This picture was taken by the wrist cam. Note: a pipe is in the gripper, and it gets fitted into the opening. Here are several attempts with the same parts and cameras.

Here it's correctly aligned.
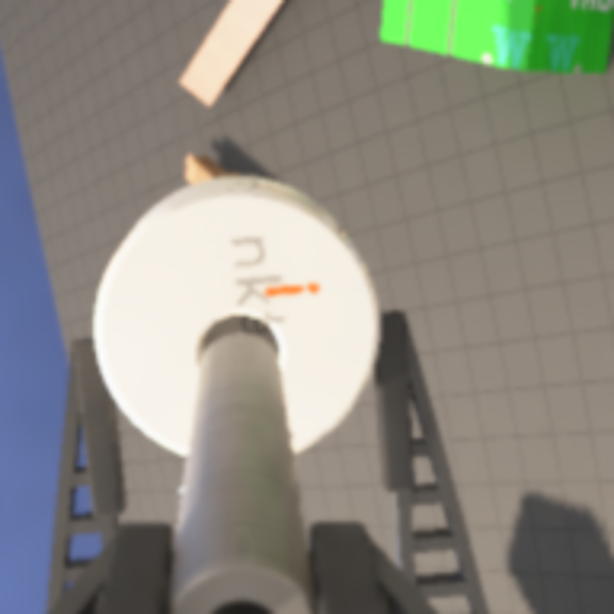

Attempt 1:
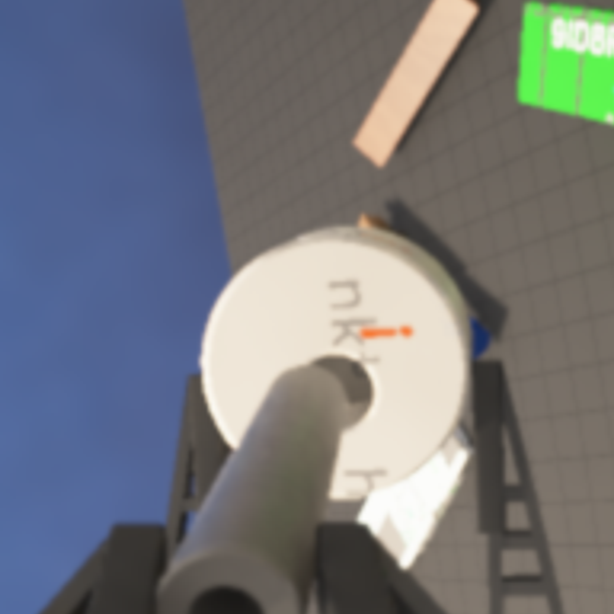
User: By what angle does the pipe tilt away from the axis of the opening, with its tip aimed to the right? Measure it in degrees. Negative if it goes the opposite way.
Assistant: -4.7
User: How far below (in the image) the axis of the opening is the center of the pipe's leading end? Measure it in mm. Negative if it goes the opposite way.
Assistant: -2.8
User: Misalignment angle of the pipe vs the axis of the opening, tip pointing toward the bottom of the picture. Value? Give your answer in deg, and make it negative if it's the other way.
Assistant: 0.5
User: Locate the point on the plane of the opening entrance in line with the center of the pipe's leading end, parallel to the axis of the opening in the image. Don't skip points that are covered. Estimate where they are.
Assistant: (326, 378)
